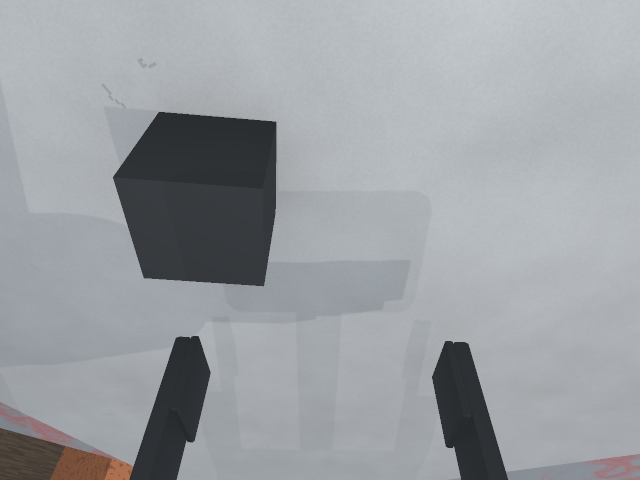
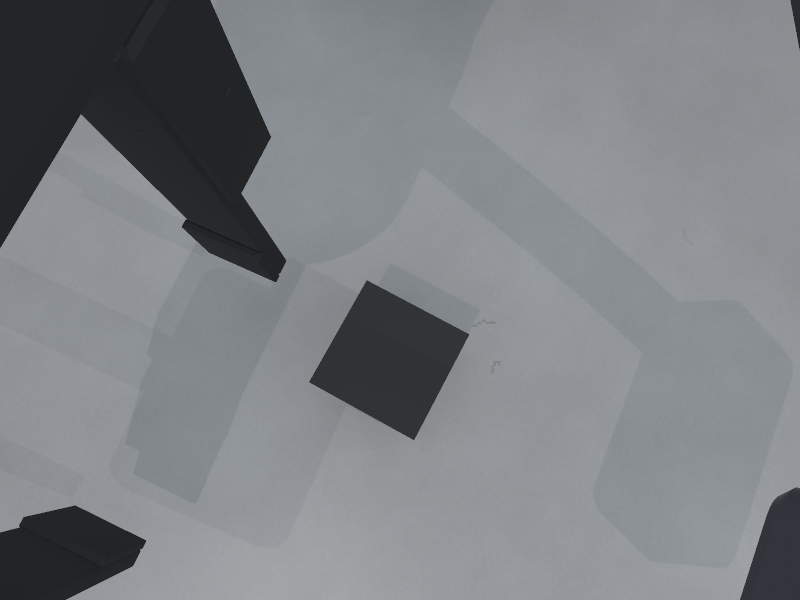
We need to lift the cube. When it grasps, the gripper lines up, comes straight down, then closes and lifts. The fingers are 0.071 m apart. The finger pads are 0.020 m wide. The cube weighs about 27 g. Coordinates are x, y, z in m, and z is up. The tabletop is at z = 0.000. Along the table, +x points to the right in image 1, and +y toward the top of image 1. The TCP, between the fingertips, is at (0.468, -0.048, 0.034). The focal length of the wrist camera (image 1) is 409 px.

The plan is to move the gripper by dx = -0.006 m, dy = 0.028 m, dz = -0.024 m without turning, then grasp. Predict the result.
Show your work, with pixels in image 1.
Open fingertips: (187, 232) and (420, 236)
Their height above the table: 0.009 m
Way in: a finger hits the cube at (162, 278).
Answer: A finger hits the cube on the way in.

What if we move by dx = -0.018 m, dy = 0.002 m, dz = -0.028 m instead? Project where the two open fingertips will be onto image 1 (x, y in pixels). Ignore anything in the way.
(172, 279) and (372, 283)

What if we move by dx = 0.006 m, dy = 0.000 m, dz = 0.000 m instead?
(224, 355) and (456, 359)

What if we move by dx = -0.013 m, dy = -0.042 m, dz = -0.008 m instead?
(196, 396) and (378, 400)

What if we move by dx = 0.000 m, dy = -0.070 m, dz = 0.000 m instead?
(236, 446) and (405, 450)
